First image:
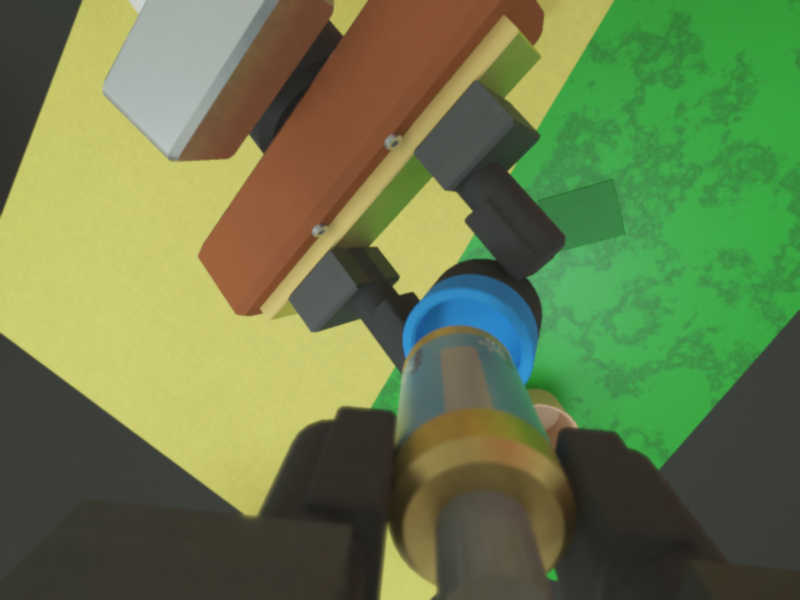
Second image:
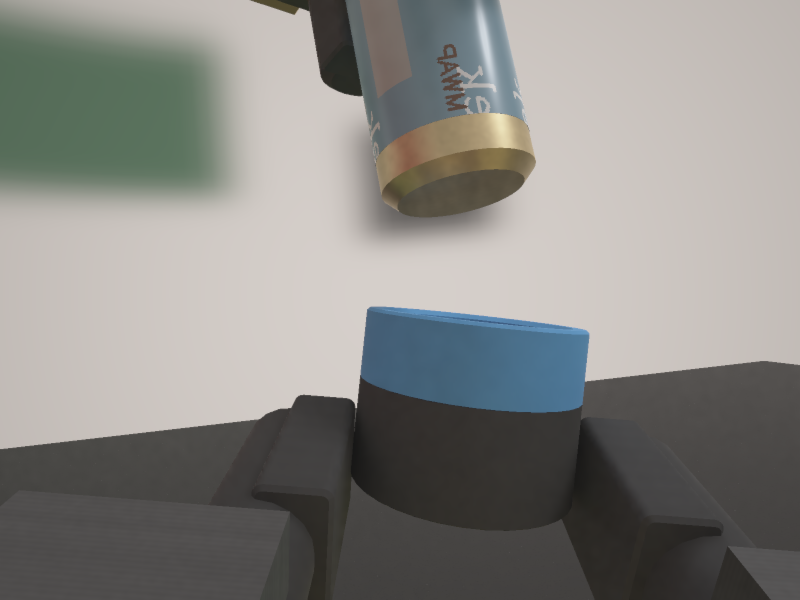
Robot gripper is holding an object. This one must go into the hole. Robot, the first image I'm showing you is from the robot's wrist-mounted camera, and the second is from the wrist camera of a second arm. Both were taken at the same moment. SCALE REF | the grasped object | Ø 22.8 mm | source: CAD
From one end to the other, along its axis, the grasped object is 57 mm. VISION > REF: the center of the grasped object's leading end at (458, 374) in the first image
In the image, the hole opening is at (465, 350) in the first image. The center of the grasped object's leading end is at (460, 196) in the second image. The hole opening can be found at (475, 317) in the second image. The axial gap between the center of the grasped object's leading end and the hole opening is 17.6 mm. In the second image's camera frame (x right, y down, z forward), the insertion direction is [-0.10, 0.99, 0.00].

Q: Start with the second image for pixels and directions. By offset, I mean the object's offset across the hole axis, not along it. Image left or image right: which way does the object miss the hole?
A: Image left
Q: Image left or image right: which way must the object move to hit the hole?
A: Image right
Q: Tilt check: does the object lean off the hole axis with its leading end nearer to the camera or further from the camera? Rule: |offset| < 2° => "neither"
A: Nearer
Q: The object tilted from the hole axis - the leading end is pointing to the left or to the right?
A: Right
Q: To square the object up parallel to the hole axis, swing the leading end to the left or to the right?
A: Left
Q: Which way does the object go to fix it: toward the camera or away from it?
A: Away from the camera, 1.4 mm.
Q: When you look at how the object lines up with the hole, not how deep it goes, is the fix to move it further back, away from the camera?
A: Yes
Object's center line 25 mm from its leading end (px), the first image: (468, 440)
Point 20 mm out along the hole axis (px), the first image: (444, 394)
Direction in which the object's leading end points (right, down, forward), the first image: [0.05, -0.25, 0.97]
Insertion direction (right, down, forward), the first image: [0.33, -0.35, 0.88]
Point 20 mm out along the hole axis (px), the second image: (489, 183)
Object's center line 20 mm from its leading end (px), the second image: (434, 71)
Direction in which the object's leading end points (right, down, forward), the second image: [0.18, 0.97, -0.13]
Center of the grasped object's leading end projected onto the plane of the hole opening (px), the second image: (447, 314)
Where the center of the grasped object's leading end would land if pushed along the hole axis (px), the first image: (474, 338)
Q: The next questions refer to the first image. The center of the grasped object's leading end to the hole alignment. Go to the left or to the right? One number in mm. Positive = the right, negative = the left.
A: -0.8
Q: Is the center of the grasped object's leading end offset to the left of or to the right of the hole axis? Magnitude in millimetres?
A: Right, 0.8 mm
